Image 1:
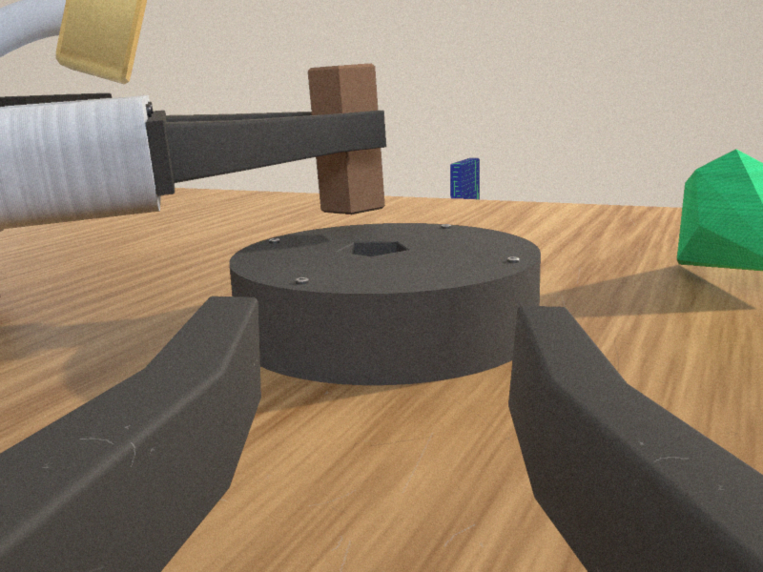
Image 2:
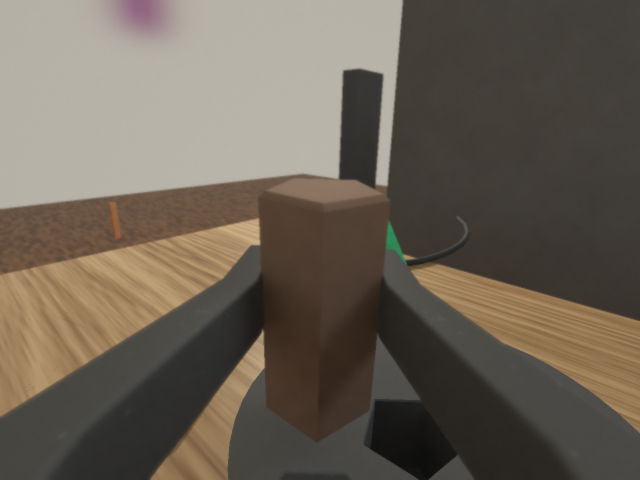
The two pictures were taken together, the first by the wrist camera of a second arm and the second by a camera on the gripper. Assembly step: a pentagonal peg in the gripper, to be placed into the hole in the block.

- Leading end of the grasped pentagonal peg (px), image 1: (353, 209)
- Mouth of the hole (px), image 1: (373, 247)
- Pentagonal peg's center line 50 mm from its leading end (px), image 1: (343, 86)
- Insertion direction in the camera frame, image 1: [0.03, 0.96, 0.26]
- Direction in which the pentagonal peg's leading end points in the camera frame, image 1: [0.07, 0.96, 0.28]
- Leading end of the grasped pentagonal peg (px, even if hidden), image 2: (318, 399)
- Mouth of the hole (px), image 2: (410, 431)
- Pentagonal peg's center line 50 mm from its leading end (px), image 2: (323, 224)
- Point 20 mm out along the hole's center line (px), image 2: (418, 373)
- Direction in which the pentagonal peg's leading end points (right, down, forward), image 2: [-0.03, 0.94, 0.35]
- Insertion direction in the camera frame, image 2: [-0.02, 0.95, 0.31]
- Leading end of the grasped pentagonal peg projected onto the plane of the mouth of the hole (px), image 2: (317, 431)
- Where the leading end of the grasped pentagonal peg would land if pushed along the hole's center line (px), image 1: (355, 235)

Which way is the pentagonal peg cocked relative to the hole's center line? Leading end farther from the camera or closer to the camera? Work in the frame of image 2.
Farther

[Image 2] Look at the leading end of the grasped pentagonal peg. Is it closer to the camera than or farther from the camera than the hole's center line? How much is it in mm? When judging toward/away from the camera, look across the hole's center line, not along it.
Closer, 6 mm

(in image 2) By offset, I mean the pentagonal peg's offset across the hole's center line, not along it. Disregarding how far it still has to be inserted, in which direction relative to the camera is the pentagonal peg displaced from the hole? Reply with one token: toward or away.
toward

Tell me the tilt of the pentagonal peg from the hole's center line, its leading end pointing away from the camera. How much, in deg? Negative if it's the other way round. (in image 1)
1
